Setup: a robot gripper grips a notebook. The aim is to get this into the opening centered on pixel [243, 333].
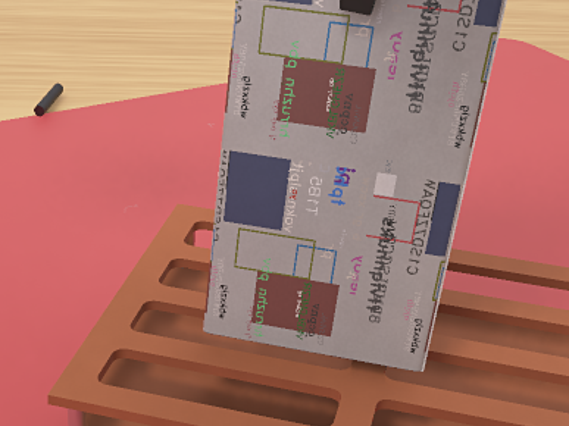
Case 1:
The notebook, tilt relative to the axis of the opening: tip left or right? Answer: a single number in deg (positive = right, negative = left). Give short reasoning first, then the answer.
Tip at x=314, y=342
50 mm back along its center line: x=345, y=151
If it were straight, that would be at x=339, y=163
The difference has a component of 5.5 px right
At about 4.17 px/mm, that's 5.5 / 4.17 = 1.3 mm
Its top leans asin(1.3 / 50) = 1° that way, so its tip points left
Answer: -1
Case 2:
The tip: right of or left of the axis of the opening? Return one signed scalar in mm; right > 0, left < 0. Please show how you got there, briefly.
Tip at x=314, y=342, opening at x=243, y=333
Gap along the axis ≈ 1.6 mm
Pushed straight in, it lands at x=313, y=347
Its miss has a component of 71.4 px right
Scale that way ≈ 3.66 px/mm
Offset = 71.4 / 3.66 = 19.5 mm
Answer: 19.5
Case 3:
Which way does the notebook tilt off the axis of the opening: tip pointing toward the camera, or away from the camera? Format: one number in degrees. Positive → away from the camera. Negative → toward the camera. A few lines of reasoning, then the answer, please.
If it were straight, the notebook would be seen about 58° from end-on
It's seen about 69° from end-on
Its top leans 69 - 58 = 11° away from the camera, so its tip points toward the camera
Answer: -11
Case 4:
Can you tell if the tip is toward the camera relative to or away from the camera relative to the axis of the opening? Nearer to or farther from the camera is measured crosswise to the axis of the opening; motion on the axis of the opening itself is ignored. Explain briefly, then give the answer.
Tip at x=314, y=342, opening at x=243, y=333
Gap along the axis ≈ 1.6 mm
Pushed straight in, it lands at x=313, y=347
Its miss has a component of 6.7 px toward the camera
Scale that way ≈ 1.98 px/mm
Offset = 6.7 / 1.98 = 3.4 mm
Answer: Toward
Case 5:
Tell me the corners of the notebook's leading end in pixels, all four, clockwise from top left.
x=214, y=314, x=427, y=352, x=422, y=373, x=201, y=332
